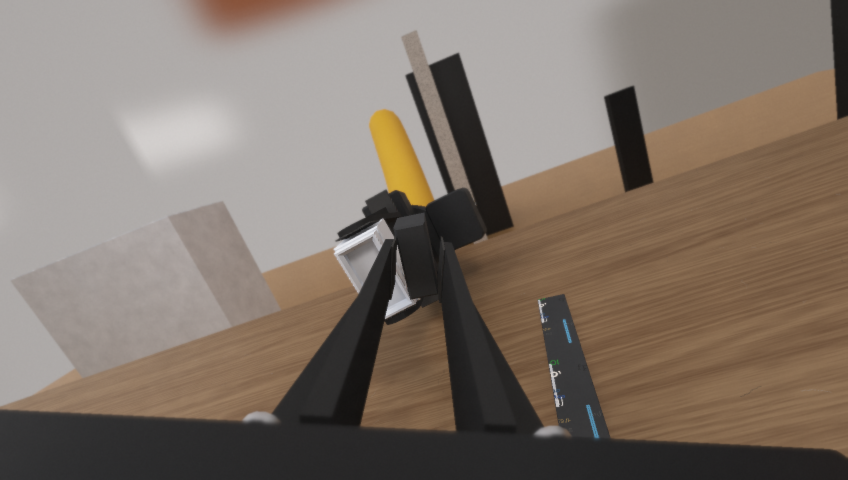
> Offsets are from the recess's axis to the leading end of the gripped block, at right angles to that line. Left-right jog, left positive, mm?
15.2 mm
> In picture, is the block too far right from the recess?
Yes
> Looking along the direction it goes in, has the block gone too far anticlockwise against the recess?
No
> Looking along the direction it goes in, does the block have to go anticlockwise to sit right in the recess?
Yes
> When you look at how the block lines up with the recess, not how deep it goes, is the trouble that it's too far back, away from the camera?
No
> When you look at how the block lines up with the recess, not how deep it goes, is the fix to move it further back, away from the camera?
Yes
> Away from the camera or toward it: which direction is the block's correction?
Away from the camera.
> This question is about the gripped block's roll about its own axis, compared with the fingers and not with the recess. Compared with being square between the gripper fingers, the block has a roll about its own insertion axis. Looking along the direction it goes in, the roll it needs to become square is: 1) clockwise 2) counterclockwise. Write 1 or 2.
1
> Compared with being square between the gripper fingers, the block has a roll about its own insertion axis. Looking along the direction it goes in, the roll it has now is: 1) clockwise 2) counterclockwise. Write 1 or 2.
2
